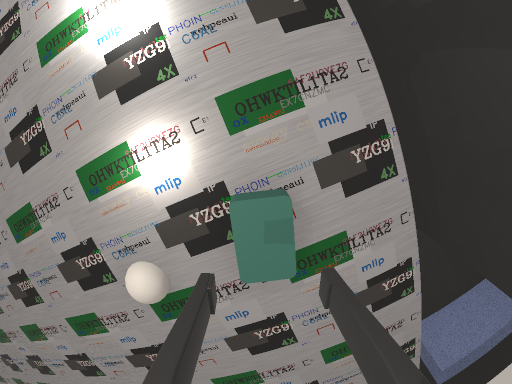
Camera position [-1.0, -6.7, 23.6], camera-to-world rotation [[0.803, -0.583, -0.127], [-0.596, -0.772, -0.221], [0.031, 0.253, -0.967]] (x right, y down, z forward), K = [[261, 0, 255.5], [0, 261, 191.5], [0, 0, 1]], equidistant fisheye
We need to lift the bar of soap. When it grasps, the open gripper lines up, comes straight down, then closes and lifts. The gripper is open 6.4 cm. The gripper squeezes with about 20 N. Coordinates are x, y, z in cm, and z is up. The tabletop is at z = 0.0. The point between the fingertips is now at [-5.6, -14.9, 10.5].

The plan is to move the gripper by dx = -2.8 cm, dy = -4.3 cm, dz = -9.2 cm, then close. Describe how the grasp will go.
It's held firmly, and lifts cleanly.

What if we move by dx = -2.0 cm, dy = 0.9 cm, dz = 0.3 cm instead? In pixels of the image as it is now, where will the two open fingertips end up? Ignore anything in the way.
[182, 293] and [286, 292]

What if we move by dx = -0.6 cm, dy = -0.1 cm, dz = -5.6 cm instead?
[218, 251] and [297, 248]
